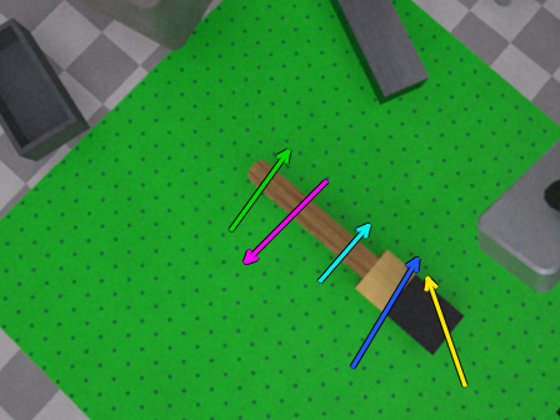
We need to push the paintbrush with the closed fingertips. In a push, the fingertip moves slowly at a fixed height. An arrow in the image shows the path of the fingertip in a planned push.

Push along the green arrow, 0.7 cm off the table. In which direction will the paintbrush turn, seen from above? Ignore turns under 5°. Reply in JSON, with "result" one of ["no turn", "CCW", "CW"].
{"result": "CW"}
